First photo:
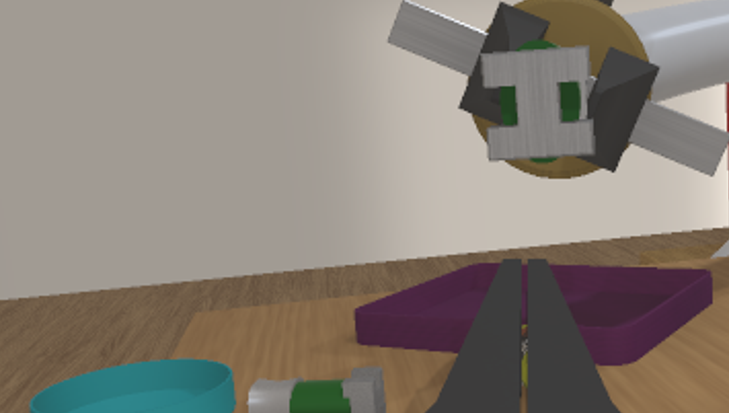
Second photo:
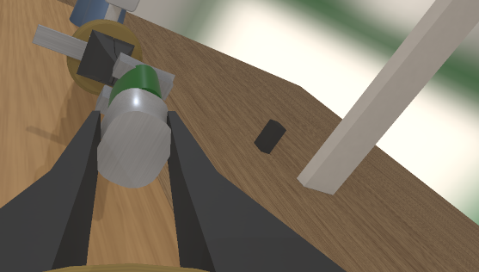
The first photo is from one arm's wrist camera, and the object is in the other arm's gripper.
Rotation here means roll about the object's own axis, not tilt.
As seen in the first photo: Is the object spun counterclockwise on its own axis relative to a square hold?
yes
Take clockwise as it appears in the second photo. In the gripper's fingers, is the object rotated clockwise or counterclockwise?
clockwise
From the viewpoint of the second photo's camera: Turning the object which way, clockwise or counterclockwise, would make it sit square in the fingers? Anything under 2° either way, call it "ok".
counterclockwise
